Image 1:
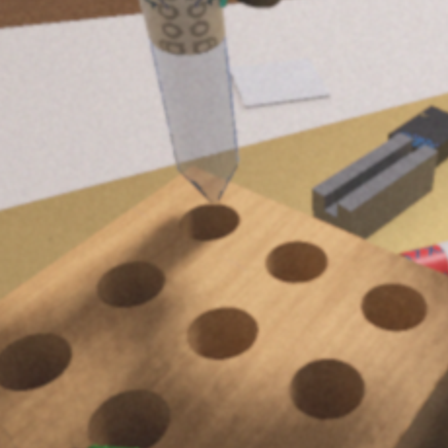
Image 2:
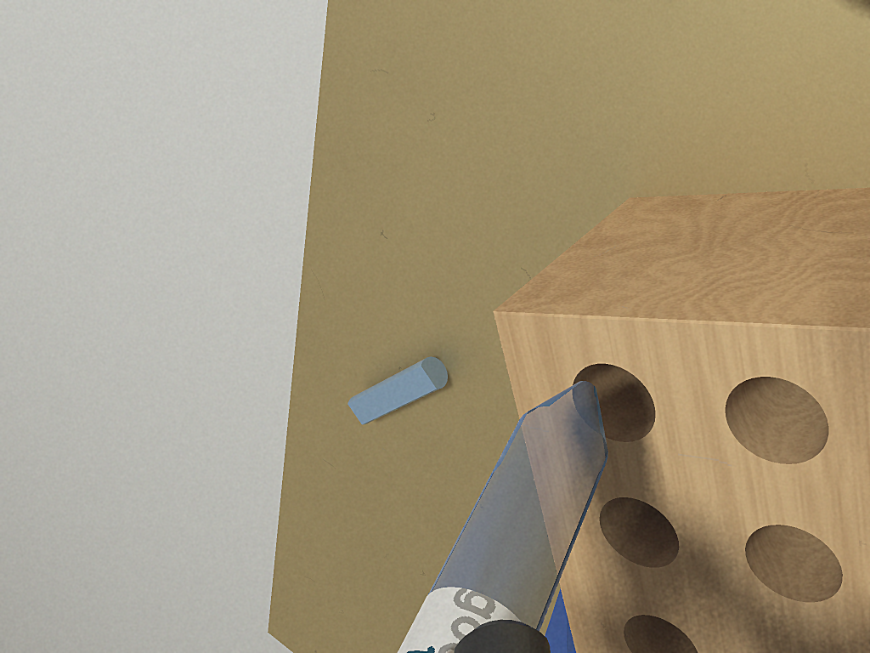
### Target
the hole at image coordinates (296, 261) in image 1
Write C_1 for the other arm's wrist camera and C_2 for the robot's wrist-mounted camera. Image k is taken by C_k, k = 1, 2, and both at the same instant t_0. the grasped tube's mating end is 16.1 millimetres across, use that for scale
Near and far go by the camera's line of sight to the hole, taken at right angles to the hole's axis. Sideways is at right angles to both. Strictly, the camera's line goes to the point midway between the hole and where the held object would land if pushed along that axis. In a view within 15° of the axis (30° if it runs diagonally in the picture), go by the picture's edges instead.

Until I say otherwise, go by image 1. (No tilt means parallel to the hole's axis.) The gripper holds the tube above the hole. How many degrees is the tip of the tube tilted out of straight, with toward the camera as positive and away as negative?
-12°
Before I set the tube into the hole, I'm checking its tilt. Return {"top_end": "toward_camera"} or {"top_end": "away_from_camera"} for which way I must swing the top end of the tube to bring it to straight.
{"top_end": "away_from_camera"}
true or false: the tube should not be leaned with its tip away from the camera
true
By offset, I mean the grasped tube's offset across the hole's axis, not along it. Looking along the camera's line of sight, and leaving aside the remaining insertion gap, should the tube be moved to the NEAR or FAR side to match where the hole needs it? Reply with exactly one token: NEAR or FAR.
NEAR
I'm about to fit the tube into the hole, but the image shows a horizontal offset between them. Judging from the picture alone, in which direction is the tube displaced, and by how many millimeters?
Left, 20.0 mm.
